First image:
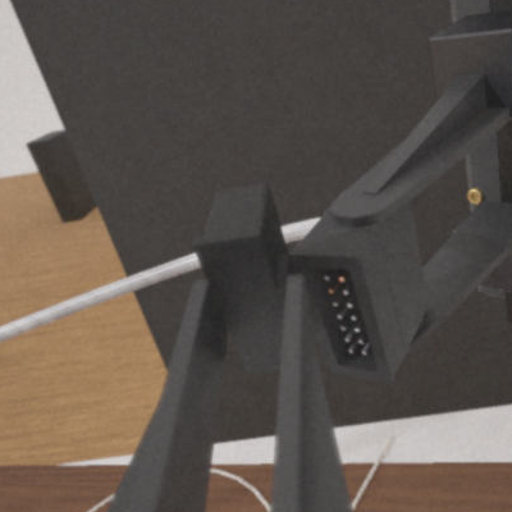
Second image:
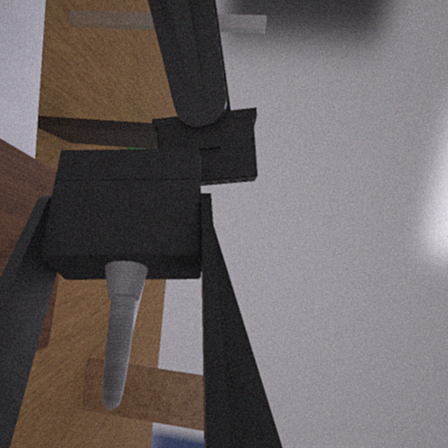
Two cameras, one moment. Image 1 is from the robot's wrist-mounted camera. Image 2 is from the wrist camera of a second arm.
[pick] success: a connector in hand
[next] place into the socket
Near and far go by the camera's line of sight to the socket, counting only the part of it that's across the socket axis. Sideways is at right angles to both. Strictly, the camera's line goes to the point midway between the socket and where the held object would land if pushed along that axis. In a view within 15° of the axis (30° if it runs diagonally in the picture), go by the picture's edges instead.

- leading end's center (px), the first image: [262, 250]
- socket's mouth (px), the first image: [343, 322]
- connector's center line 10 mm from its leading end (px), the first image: [257, 286]
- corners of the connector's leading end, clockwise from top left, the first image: [215, 190], [269, 181], [302, 300], [257, 306]
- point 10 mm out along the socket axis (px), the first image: [319, 359]
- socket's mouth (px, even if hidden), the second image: [134, 169]
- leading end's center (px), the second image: [209, 183]
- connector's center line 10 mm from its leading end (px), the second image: [206, 144]
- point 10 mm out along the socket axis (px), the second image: [137, 135]
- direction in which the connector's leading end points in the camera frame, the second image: [0.07, 1.00, 0.01]
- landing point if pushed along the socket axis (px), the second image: [209, 191]
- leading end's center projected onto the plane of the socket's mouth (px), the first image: [270, 242]
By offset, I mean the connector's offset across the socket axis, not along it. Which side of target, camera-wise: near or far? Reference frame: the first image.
Near.
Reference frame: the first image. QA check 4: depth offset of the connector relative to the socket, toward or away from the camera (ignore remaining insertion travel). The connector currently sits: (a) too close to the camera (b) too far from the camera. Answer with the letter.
a
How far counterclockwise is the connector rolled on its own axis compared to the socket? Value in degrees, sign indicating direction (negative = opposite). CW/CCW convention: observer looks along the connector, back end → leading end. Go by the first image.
-6
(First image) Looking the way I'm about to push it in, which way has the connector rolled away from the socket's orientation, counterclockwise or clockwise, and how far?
Clockwise, 6°.
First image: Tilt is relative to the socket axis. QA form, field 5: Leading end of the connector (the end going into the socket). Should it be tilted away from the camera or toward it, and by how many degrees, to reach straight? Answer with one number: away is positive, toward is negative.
-16°
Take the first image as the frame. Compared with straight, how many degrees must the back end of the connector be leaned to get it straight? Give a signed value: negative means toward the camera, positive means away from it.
+16°
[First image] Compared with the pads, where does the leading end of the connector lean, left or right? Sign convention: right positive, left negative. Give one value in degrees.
0
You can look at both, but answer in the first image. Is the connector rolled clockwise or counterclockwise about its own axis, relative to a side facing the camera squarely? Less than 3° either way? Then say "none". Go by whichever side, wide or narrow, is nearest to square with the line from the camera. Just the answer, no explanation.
counterclockwise
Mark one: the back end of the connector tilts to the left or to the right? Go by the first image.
right
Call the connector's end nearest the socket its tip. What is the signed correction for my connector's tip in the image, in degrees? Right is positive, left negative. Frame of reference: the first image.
21°
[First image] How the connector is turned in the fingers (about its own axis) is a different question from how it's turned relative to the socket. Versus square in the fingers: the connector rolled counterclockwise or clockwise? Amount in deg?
6° counterclockwise
